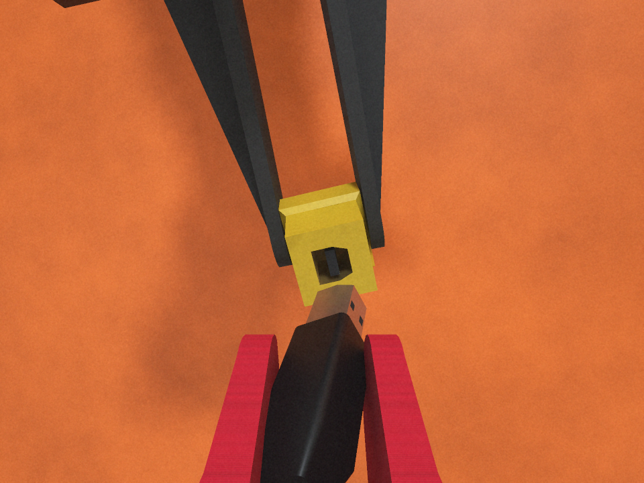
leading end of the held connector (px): (343, 301)
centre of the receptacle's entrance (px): (332, 264)
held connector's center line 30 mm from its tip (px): (310, 425)
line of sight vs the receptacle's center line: 27 degrees
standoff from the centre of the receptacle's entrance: 14 mm
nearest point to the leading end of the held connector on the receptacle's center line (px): (338, 297)
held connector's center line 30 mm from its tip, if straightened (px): (365, 419)
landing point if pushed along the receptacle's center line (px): (337, 268)
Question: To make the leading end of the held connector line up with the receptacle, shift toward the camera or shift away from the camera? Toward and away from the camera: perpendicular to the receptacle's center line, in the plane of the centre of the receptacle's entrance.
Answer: toward
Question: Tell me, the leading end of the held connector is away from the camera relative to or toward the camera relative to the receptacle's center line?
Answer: away
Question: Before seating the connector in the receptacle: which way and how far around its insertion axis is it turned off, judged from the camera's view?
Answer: counterclockwise 15°
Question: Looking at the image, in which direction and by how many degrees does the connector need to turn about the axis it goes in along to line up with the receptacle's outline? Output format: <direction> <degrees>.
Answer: clockwise 15
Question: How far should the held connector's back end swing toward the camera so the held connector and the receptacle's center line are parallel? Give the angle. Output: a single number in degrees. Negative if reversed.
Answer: 1
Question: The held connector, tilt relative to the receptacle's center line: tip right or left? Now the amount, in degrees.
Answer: right, 14 degrees
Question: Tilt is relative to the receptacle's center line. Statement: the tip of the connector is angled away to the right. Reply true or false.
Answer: true
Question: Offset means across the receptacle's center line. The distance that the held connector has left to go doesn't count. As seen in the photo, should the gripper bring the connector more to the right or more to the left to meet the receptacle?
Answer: It should bring it more to the left.
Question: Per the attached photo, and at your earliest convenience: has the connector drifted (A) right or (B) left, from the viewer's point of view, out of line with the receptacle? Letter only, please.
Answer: A
